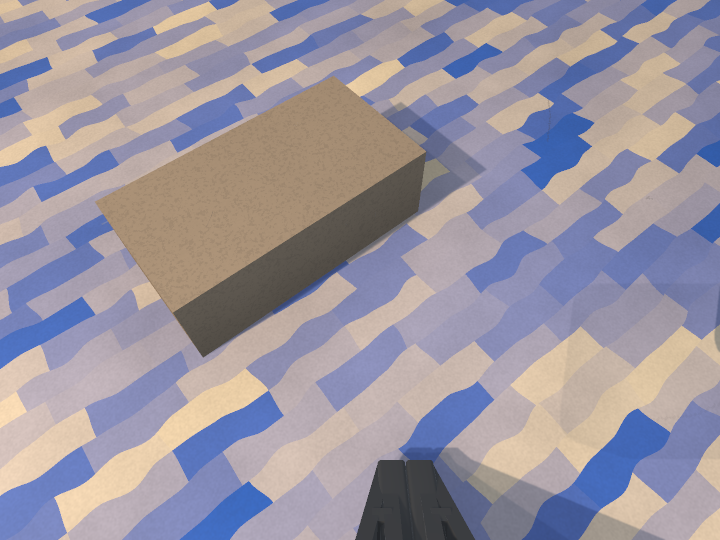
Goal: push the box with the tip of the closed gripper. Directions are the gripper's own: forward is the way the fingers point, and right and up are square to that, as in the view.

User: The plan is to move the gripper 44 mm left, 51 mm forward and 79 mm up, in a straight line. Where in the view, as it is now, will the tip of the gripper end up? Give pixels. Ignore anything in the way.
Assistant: [242, 116]

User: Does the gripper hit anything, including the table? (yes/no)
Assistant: yes
